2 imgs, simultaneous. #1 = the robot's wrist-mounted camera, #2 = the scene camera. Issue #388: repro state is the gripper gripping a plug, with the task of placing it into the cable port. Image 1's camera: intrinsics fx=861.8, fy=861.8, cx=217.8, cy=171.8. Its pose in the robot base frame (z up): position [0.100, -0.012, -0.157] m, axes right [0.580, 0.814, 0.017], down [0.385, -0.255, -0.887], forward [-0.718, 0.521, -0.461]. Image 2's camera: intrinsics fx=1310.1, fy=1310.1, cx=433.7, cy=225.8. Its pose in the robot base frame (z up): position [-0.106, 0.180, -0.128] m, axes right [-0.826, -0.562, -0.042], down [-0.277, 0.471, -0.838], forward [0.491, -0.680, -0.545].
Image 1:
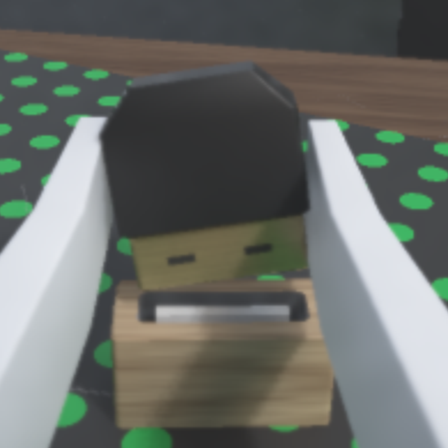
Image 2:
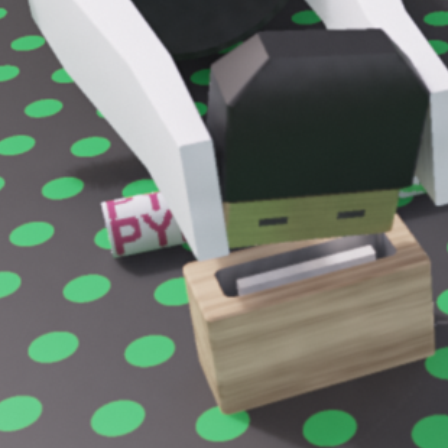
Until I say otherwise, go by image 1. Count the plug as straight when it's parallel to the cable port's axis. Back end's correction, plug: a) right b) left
a
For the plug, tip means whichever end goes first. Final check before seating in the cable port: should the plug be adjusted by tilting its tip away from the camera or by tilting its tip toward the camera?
It should be adjusted by tilting its tip 9.0° away from the camera.
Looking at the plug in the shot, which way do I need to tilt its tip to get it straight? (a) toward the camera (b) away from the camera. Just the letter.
b
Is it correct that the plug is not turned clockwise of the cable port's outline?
No
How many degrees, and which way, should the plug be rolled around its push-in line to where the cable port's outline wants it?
1.8° counterclockwise.
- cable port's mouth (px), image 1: [223, 306]
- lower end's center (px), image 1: [224, 270]
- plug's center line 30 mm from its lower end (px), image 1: [194, 88]
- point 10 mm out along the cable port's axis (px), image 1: [224, 254]
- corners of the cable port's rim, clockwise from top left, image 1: [138, 292], [304, 291], [311, 321], [136, 323]
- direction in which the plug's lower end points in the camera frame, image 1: [0.15, 0.94, 0.31]
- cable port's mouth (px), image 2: [306, 262]
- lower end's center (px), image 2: [302, 225]
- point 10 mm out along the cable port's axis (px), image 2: [299, 207]
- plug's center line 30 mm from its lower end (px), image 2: [325, 56]
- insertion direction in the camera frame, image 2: [0.04, 0.84, 0.54]
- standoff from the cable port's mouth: 7 mm
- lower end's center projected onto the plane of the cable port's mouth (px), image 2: [306, 262]
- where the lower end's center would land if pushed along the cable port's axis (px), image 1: [223, 305]
